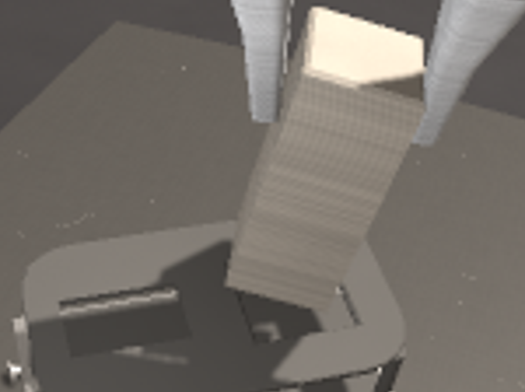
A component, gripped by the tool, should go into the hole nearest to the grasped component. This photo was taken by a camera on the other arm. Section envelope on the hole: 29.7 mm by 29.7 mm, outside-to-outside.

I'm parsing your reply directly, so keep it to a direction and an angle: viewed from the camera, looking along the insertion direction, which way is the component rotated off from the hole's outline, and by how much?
clockwise 24°
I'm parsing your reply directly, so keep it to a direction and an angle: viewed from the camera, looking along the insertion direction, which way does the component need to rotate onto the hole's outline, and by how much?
counterclockwise 24°
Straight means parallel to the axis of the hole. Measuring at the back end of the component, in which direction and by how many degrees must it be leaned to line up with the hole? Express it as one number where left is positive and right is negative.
+9°
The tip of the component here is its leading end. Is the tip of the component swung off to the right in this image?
No.
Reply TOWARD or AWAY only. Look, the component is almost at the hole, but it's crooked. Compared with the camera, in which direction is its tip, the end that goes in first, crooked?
TOWARD
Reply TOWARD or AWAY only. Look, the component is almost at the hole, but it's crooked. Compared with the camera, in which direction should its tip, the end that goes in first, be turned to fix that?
AWAY
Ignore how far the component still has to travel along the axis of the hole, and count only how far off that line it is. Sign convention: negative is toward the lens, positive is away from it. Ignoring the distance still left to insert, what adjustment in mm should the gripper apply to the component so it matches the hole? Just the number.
-3.6
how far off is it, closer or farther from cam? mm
farther, 3.6 mm
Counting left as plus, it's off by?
4.8 mm
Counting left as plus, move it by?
-4.8 mm
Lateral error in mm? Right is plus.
-4.8 mm
